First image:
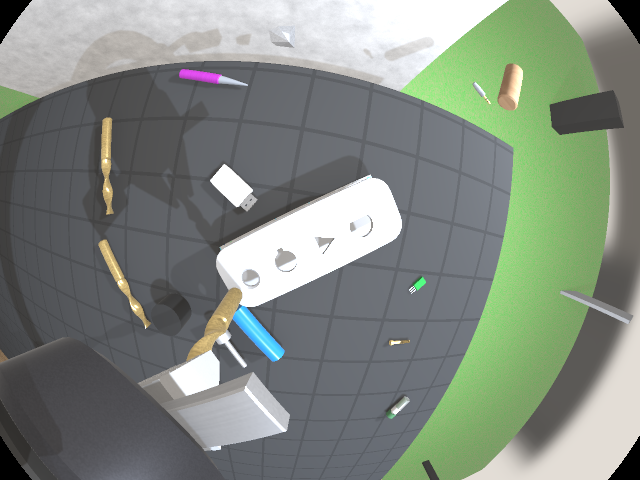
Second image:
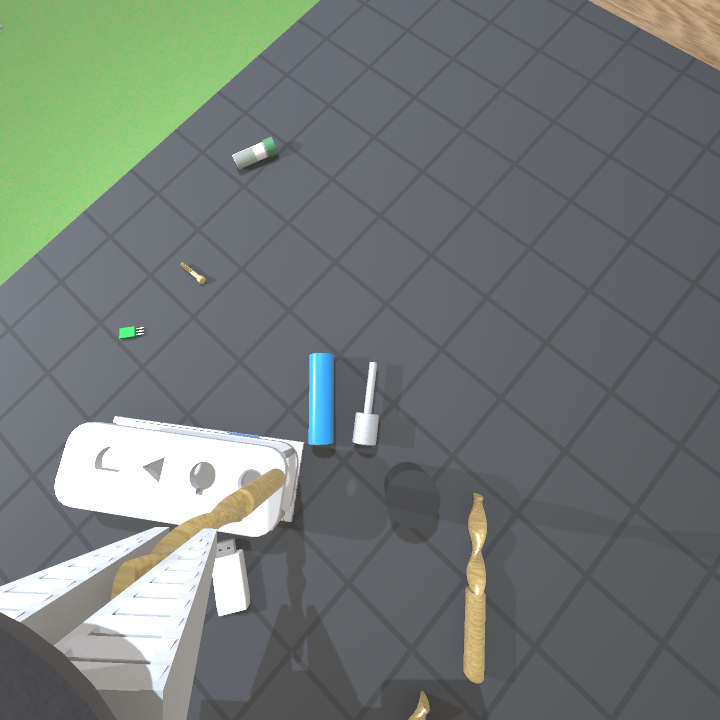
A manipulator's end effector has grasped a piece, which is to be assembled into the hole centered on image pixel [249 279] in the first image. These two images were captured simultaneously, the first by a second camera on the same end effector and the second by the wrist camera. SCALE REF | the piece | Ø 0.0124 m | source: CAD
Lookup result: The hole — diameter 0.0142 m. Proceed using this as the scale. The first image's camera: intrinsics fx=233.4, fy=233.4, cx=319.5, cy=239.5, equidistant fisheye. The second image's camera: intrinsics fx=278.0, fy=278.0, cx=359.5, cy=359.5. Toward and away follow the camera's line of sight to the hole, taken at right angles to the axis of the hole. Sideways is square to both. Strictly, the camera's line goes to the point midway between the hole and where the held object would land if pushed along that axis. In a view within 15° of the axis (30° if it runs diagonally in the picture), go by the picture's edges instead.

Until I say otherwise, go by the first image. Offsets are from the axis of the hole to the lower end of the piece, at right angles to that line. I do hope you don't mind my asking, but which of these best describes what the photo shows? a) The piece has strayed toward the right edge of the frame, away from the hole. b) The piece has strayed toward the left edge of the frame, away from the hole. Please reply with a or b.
b

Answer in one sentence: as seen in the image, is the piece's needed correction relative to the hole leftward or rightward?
Its needed correction is rightward.

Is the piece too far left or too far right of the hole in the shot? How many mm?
Left, 4.0 mm

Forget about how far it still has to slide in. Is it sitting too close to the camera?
No
